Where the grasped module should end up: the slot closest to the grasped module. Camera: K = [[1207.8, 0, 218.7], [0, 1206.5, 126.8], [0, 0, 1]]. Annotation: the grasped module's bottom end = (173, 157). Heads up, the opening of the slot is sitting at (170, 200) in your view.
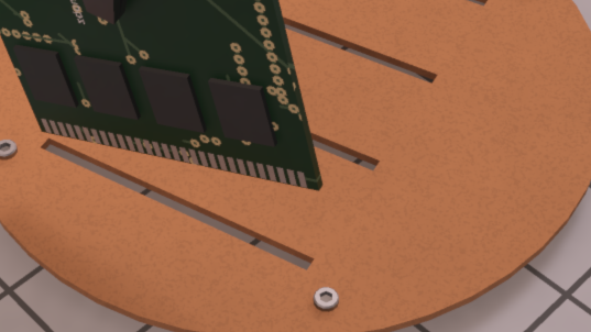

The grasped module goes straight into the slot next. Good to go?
Not yet. Swing the grasped module's back end 10° to the right and 9° toward the viewer, pivoting on its bottom. Roll it 3° clockwise, as seen from its back end. Shift the grasped module 1 mm to the left and 4 mm away from the viewer. Then guide it straight in.
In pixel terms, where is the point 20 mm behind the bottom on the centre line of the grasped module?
(144, 73)
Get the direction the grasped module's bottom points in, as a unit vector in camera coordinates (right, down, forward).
[0.23, 0.74, 0.63]
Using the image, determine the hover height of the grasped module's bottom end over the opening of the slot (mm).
17
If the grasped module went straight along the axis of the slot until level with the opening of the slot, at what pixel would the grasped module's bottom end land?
(179, 215)
